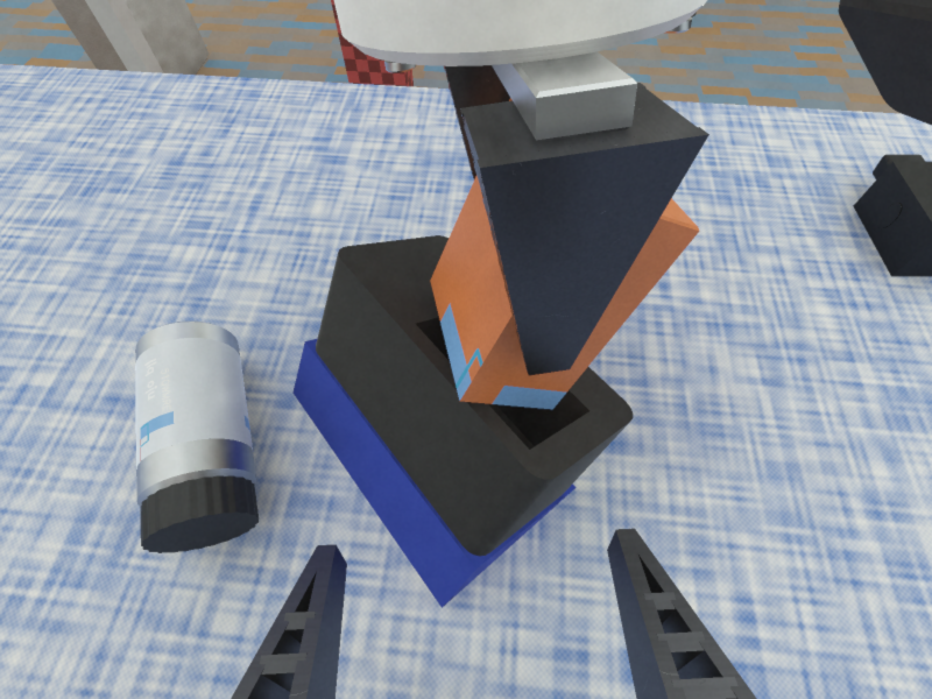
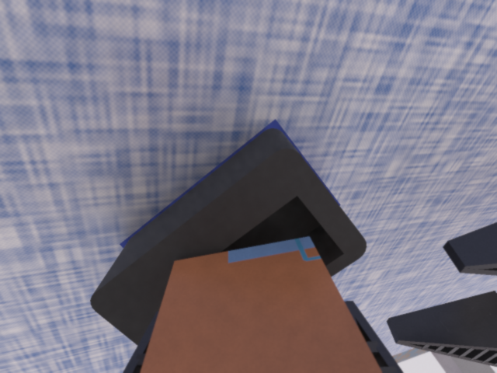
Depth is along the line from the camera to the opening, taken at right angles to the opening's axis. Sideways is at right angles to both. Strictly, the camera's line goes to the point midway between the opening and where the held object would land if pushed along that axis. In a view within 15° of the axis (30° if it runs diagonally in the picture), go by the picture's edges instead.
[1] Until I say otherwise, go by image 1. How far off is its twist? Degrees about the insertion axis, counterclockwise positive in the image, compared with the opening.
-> -29

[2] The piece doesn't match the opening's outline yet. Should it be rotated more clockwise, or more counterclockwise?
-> It should be rotated more counterclockwise.

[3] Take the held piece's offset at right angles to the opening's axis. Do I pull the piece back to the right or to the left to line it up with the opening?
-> right

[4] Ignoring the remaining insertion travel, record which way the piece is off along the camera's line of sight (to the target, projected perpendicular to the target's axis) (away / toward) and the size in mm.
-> Away, 3.7 mm

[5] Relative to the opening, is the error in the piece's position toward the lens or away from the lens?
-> Away from the lens

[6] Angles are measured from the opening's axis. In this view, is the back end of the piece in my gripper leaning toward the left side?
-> No

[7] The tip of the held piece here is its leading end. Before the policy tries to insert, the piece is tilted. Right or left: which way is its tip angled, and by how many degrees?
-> Left, 2 degrees

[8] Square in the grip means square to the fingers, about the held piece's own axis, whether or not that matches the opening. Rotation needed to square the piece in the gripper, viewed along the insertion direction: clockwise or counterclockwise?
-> Clockwise

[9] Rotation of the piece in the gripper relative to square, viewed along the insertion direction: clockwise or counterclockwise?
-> Counterclockwise

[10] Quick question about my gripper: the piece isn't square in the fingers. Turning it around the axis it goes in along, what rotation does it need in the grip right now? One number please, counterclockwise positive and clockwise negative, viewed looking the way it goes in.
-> -7°
